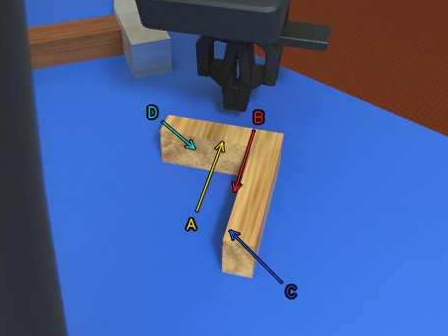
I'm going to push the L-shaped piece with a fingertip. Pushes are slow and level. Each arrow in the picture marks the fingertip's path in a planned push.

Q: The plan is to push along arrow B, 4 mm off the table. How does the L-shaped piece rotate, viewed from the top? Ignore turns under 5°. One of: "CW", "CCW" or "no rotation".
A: no rotation
